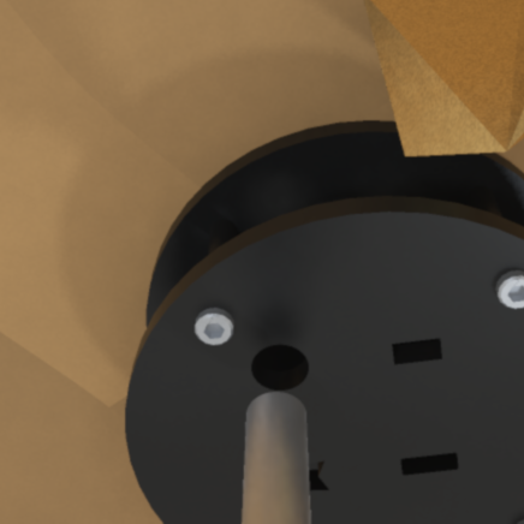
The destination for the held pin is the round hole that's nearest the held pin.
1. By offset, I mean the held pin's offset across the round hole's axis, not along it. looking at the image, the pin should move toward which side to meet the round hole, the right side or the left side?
the right side

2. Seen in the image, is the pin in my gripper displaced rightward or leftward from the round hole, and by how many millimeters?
Leftward, 1 mm

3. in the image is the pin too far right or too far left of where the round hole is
too far left
